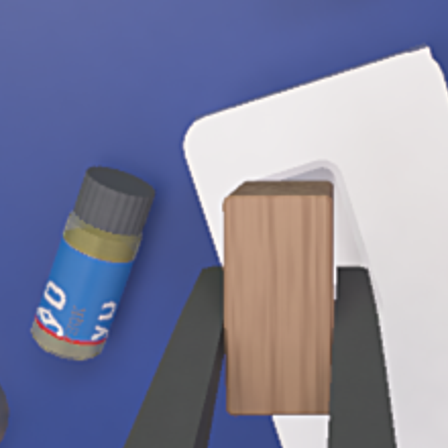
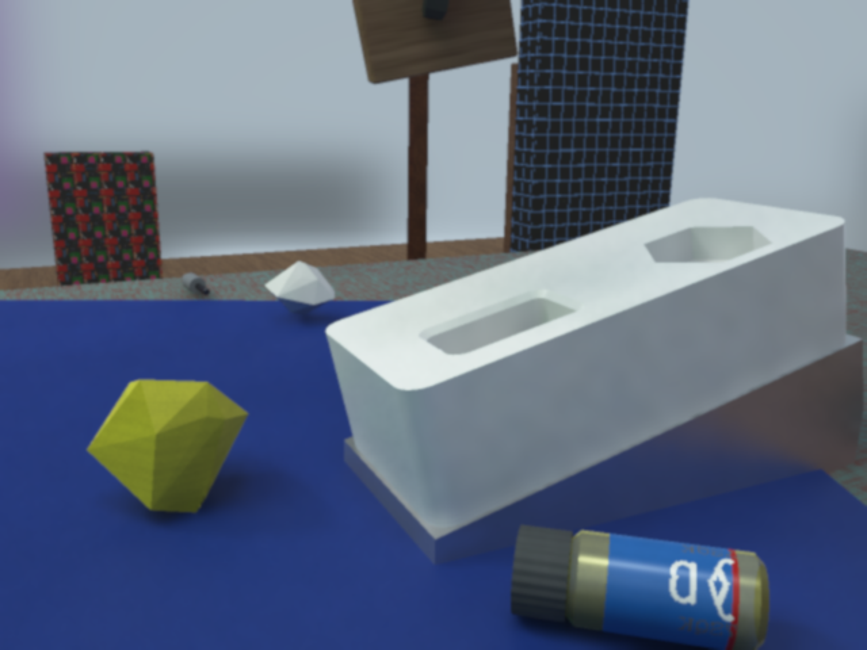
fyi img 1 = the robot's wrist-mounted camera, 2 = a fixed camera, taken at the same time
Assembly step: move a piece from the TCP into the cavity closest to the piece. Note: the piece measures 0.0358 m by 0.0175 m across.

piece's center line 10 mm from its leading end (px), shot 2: [434, 27]

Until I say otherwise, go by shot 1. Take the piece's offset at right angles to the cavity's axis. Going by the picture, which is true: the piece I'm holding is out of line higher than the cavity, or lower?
higher

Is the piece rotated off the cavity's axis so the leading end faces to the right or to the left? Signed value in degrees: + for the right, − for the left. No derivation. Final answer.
-1
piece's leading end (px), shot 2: [441, 70]
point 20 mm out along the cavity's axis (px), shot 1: [309, 263]
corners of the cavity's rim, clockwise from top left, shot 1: [247, 190], [330, 164], [379, 316], [297, 341]
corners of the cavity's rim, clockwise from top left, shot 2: [421, 333], [539, 290], [581, 306], [456, 354]
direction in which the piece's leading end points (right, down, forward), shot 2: [0.18, 0.93, 0.33]
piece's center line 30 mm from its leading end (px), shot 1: [280, 302]

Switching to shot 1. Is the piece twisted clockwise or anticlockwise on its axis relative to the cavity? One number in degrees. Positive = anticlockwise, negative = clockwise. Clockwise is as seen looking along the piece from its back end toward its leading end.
-17

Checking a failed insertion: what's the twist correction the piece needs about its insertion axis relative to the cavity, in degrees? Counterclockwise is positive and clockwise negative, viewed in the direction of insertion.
17°
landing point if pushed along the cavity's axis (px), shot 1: [307, 237]
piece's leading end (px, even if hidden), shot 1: [288, 274]
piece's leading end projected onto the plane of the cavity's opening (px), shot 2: [487, 325]

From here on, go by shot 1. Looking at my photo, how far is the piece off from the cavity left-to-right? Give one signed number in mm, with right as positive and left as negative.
-1.6 mm

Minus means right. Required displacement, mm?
-1.6 mm
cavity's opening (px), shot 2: [500, 319]
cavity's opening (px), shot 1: [313, 253]
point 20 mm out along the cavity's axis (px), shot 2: [488, 252]

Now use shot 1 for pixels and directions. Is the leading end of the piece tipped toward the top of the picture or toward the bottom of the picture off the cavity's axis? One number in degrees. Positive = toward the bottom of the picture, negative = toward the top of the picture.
-1
